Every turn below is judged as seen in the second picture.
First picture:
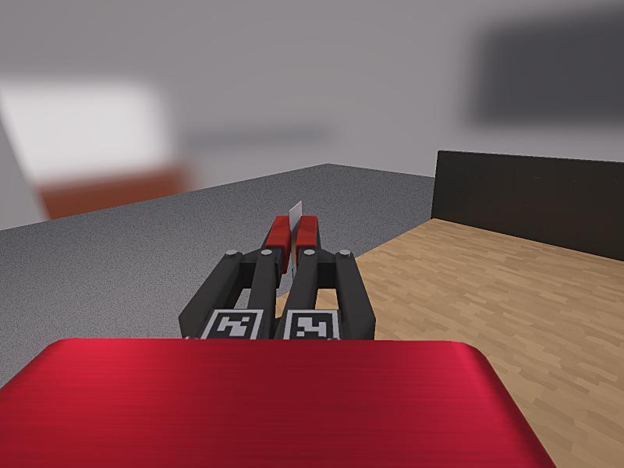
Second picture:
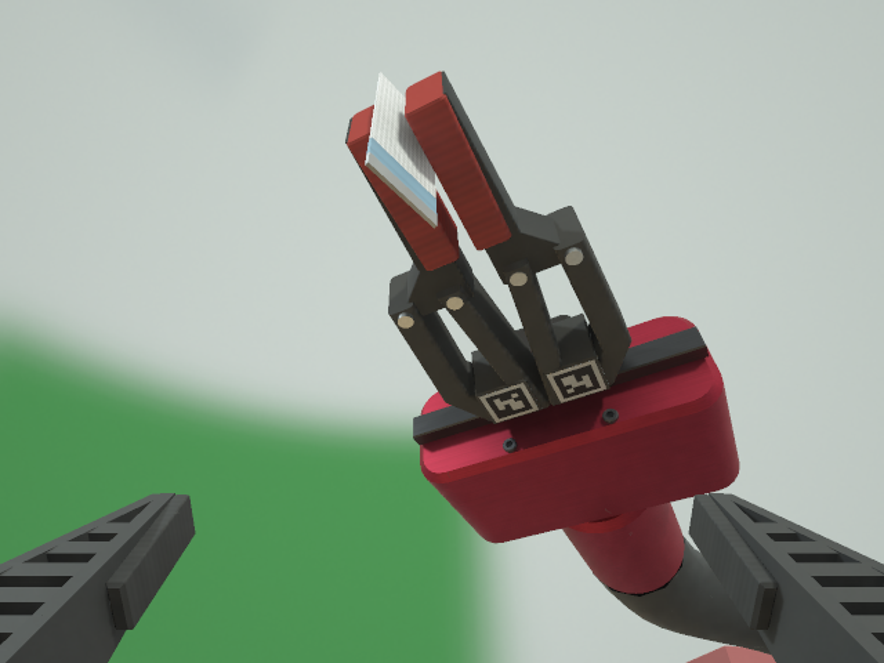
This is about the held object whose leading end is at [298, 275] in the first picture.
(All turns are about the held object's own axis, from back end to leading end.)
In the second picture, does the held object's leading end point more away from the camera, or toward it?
toward

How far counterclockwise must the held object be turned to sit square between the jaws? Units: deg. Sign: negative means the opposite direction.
-16.1

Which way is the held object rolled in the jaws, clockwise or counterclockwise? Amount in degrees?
counterclockwise, 16.1°
